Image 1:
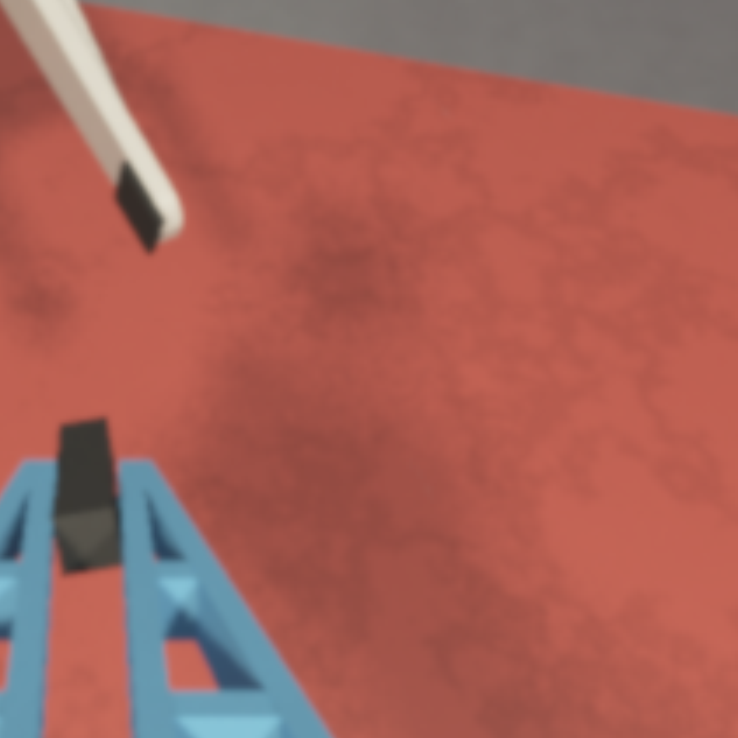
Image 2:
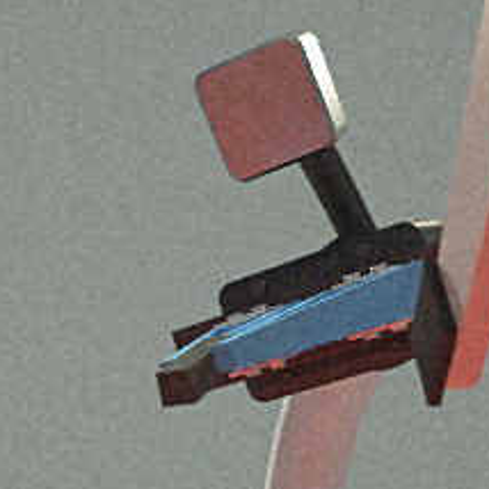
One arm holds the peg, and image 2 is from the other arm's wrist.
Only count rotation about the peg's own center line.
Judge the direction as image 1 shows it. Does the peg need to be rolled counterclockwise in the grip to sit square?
No
